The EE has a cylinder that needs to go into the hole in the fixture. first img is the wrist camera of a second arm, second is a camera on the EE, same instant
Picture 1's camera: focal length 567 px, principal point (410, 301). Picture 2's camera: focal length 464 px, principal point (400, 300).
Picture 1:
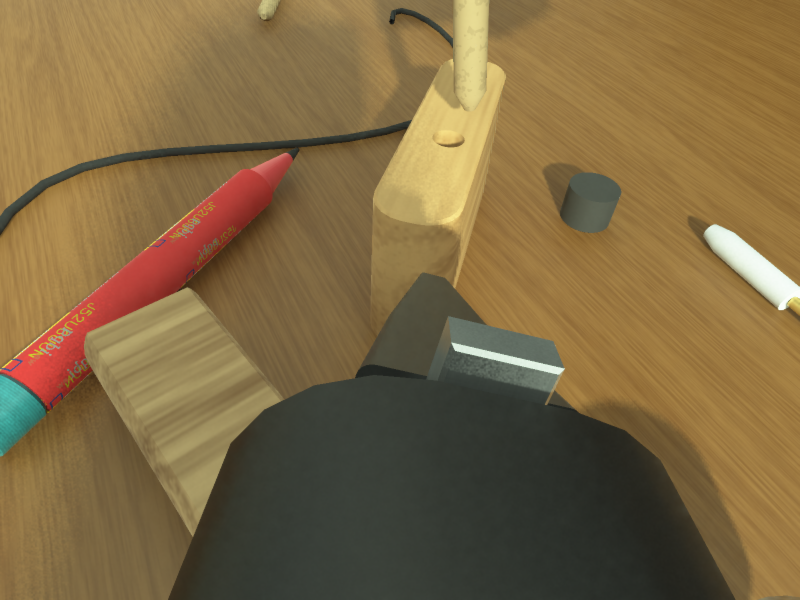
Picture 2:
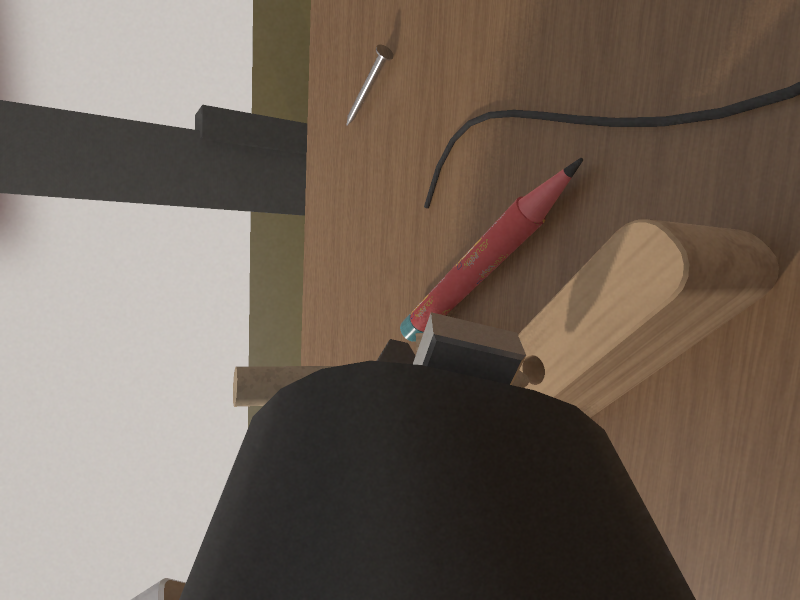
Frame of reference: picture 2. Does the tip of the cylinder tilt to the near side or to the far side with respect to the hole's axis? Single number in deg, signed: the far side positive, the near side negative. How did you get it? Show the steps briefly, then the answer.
Tip at (525, 380)
50 mm back along its center line: (367, 383)
If it were straight, that would be at (375, 403)
The difference has a component of 7.8 px to the far side
At about 1.82 px/mm, that's 7.8 / 1.82 = 4.3 mm
Its tail end leans asin(4.3 / 50) = 5° that way, so its tip points to the near side
=> -5
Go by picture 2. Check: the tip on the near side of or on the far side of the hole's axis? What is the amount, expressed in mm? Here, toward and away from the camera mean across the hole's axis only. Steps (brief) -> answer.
Picture 2: tip at (525, 380), hole at (533, 369)
Picture 1: tip at (469, 108), hole at (448, 138)
Let g be the gap along the axis, d the offset away from picture 2's camera, and s the offset downward in picture 2
s ≈ 2.7 mm
In picture 2 it looks 2.8 mm out along the axis: 0.7 g + 0.72 d - 0.01 s = 2.8
In picture 1 it looks 8.7 mm out along the axis: 0.87 g - 0.42 d - 0.27 s = 8.7
Solving: g = 8.7 mm, d = -4.5 mm
=> 4.5 mm to the near side
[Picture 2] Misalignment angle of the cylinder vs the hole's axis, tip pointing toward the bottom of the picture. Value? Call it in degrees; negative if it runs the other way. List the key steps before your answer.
Tip at (525, 380)
50 mm back along its center line: (367, 383)
If it were straight, that would be at (375, 403)
The difference has a component of 20.9 px toward the top of the picture
At about 4.14 px/mm, that's 20.9 / 4.14 = 5.0 mm
Its tail end leans asin(5.0 / 50) = 6° that way, so its tip points toward the bottom of the picture
=> 6
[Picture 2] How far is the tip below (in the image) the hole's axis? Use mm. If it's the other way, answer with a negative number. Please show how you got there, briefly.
Tip at (525, 380), hole at (533, 369)
Gap along the axis ≈ 8.7 mm
Pushed straight in, it lands at (545, 377)
Its miss has a component of 9.0 px toward the bottom of the picture
Scale that way ≈ 3.29 px/mm
Offset = 9.0 / 3.29 = 2.7 mm
=> 2.7
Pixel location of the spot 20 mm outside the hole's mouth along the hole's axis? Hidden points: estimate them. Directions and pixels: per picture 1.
(457, 70)
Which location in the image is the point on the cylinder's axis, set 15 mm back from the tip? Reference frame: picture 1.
(470, 54)
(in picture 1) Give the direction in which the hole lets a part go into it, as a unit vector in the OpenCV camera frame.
[-0.07, 0.69, 0.72]
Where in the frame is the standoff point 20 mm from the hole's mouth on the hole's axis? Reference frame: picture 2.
(484, 376)
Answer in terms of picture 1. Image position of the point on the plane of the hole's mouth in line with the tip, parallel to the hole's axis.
(465, 136)
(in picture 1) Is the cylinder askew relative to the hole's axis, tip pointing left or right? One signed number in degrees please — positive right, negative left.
8
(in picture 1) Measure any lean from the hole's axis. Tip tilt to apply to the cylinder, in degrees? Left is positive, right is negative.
+8°
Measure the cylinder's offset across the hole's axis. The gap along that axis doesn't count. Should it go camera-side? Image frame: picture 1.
Yes.
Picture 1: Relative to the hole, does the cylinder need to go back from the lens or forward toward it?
Forward toward the lens, 2.3 mm.
